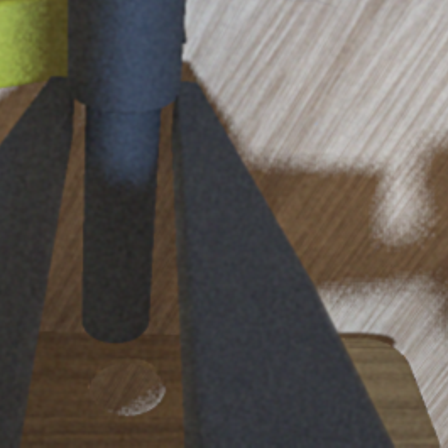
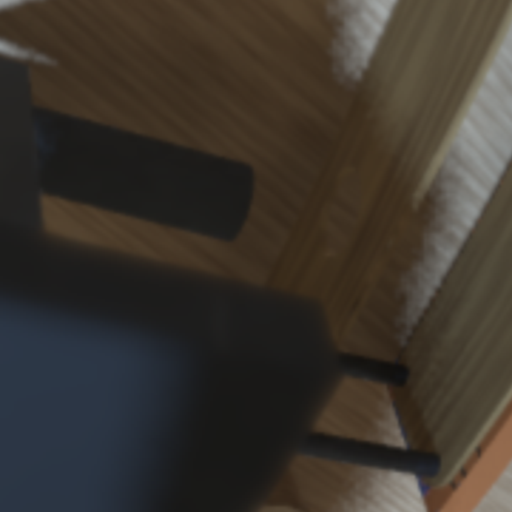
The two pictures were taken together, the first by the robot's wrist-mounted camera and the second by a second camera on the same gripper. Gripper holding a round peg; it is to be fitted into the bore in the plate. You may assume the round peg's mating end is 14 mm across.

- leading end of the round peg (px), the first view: (115, 319)
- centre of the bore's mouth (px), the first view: (127, 385)
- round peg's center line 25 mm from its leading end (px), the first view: (119, 217)
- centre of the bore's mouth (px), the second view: (340, 211)
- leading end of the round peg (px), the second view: (238, 202)
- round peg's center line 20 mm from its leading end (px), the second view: (128, 173)
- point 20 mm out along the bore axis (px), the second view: (237, 183)
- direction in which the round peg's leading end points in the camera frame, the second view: [0.96, 0.26, 0.14]
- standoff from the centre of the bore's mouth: 18.7 mm
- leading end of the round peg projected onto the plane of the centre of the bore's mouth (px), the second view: (334, 228)
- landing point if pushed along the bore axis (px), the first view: (113, 389)
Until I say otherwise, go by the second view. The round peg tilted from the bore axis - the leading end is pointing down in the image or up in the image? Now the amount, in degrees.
0 degrees
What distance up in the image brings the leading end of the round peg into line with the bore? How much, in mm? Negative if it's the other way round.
3.1
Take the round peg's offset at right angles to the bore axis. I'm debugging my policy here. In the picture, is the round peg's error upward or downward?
Downward
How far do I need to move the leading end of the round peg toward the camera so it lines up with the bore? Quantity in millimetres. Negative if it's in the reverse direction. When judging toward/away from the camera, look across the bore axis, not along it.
0.4
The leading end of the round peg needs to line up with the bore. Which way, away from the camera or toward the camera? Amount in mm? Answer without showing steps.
0.4 mm toward
